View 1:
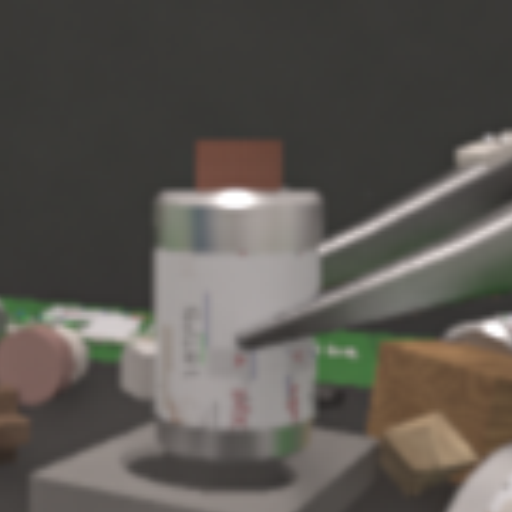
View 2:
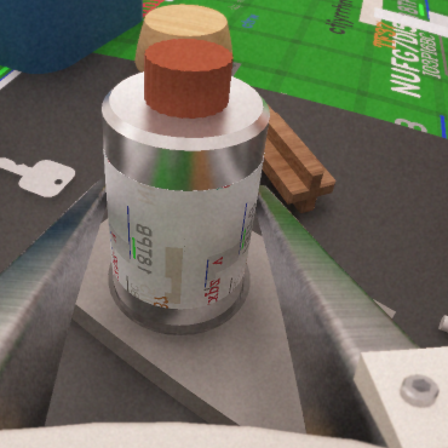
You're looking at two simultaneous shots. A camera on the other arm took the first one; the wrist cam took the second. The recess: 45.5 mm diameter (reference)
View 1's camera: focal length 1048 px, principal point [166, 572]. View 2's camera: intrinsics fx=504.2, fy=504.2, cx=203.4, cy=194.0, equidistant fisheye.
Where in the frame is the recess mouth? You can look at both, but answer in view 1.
[208, 467]
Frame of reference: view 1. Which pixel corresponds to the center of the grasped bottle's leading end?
[233, 445]
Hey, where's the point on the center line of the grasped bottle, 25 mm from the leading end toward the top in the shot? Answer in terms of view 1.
[235, 353]
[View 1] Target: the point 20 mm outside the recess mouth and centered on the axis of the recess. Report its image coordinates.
[215, 395]
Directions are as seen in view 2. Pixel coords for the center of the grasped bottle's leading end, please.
[178, 277]
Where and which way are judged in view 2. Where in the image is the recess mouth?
[179, 274]
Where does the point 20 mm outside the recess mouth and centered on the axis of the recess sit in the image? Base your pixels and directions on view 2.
[180, 235]
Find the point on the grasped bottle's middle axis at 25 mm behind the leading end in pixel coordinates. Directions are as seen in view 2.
[180, 220]
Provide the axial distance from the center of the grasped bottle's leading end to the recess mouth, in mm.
6.3
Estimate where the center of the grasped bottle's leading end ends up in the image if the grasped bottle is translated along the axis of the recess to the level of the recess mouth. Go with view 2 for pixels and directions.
[177, 289]
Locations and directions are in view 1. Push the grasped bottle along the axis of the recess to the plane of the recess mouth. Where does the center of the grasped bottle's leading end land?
[231, 467]
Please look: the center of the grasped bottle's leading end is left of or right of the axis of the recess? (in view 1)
Right
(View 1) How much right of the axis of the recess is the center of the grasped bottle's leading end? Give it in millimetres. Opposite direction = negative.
6.2
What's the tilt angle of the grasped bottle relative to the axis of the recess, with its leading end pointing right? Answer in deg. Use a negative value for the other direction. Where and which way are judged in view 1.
4.8
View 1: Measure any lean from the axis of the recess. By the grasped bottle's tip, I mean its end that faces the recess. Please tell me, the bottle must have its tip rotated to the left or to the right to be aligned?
To the left.
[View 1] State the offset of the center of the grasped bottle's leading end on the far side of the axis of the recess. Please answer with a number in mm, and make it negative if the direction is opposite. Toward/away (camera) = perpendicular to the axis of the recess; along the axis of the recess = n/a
1.7
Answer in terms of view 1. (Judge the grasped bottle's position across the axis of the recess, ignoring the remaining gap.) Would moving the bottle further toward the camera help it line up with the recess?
Yes
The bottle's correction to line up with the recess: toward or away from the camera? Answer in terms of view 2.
Away
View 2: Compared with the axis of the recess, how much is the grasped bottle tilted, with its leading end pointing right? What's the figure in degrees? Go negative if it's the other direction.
-0.6
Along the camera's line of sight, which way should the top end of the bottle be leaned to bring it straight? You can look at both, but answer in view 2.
Toward the camera
